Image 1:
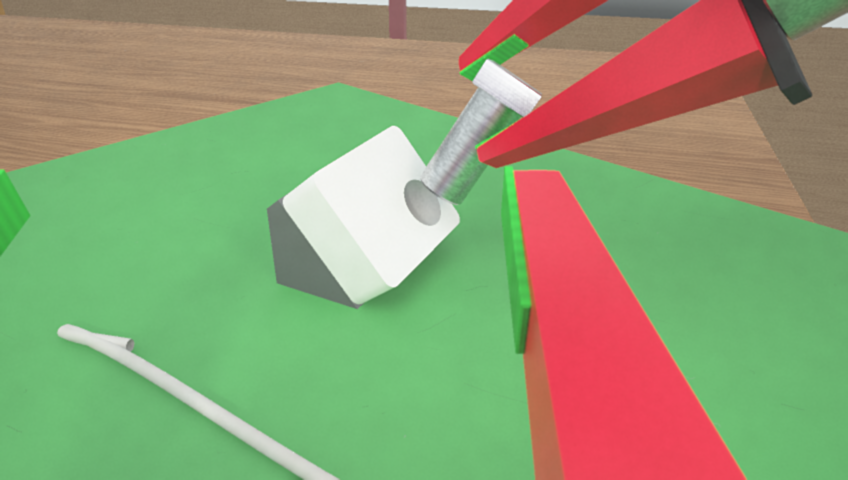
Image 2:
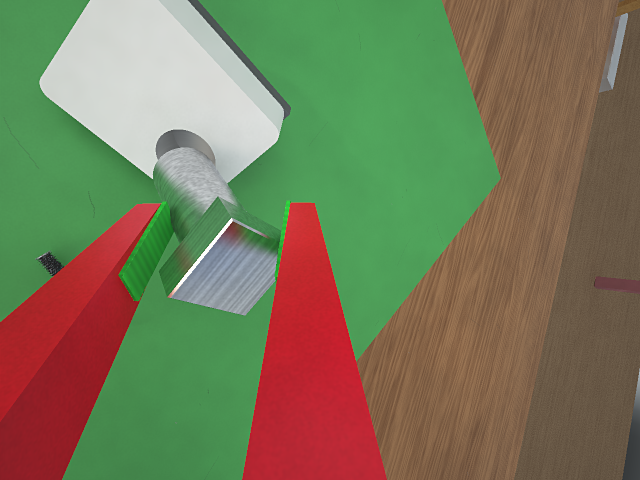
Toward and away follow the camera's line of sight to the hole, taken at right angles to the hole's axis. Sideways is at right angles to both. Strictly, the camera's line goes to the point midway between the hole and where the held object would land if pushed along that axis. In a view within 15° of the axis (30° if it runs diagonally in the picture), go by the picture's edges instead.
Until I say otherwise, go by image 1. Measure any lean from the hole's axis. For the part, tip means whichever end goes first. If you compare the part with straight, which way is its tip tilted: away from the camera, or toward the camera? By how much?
Toward the camera, 20 degrees
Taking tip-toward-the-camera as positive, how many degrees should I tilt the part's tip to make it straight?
-20 degrees
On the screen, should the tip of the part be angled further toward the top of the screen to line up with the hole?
Yes
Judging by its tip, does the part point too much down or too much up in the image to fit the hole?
down
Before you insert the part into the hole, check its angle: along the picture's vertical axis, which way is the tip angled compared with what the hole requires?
Down
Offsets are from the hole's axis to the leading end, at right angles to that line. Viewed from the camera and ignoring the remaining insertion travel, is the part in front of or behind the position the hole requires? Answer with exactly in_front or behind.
behind
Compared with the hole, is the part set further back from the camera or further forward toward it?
Further back
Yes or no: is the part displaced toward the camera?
No
